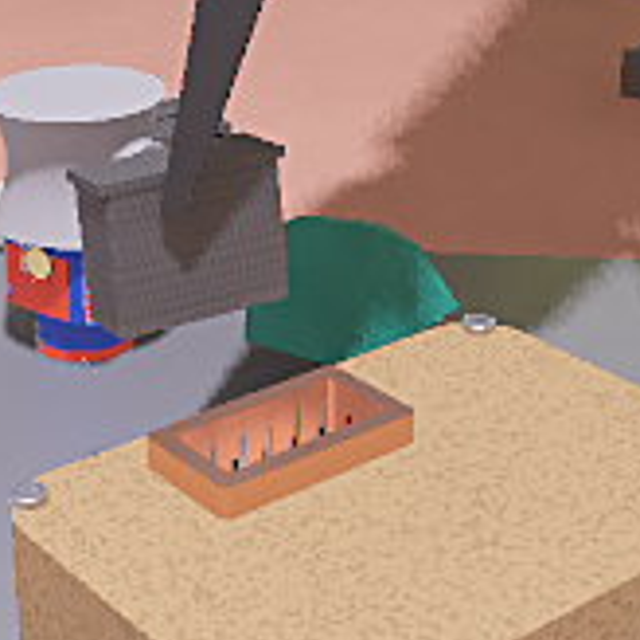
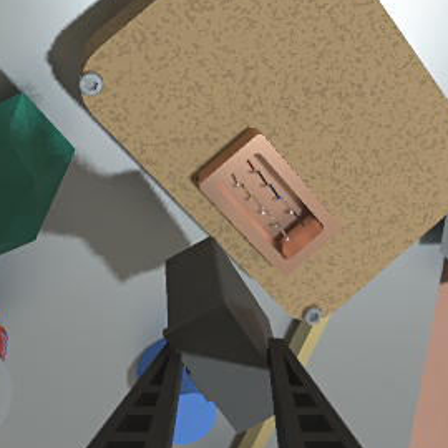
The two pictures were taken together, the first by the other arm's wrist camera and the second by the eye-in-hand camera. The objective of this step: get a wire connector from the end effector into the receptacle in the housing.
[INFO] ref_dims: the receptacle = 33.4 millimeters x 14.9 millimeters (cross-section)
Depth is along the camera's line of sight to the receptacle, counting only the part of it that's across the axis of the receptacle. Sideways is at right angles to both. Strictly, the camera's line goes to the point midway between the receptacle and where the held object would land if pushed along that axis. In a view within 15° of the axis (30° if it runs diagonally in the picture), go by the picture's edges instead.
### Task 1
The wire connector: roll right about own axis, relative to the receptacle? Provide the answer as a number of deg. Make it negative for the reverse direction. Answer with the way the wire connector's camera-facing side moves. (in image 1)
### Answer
-10
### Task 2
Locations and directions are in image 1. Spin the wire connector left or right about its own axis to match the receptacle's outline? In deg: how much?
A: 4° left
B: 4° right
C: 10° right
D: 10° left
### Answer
C
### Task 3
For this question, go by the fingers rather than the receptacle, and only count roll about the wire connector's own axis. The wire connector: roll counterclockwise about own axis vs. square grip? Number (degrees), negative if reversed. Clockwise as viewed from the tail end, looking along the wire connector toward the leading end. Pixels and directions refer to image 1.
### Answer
29
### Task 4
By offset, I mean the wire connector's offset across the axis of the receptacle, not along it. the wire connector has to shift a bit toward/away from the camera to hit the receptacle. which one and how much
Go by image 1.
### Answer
toward, 19 mm
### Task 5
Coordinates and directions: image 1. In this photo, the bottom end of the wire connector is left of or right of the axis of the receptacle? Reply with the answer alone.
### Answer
Left
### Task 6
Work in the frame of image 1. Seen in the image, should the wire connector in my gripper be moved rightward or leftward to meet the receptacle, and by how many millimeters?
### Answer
Rightward, 15 mm
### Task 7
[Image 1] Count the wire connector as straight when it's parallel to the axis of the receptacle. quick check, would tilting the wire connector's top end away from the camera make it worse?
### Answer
yes
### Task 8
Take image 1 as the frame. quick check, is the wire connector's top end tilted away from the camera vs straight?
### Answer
yes
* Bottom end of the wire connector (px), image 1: [190, 307]
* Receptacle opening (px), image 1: [281, 422]
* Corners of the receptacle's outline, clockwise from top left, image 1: [174, 436], [329, 377], [386, 409], [229, 472]
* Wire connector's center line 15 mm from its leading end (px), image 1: [182, 225]
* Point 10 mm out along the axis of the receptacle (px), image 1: [281, 368]
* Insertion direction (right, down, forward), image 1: [0.01, 0.94, 0.35]
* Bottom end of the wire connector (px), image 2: [218, 292]
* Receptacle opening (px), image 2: [273, 208]
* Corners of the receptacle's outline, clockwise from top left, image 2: [216, 186], [258, 150], [326, 228], [287, 261]
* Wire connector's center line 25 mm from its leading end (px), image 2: [230, 364]
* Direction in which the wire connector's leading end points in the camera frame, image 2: [-0.15, -0.33, 0.93]
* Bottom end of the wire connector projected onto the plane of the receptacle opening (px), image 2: [209, 266]
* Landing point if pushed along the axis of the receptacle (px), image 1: [192, 371]
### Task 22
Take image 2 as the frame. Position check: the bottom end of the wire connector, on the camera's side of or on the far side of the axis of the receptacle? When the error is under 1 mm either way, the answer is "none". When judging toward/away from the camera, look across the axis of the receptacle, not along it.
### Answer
Far side
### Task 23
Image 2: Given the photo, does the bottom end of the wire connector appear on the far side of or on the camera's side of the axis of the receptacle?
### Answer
Far side
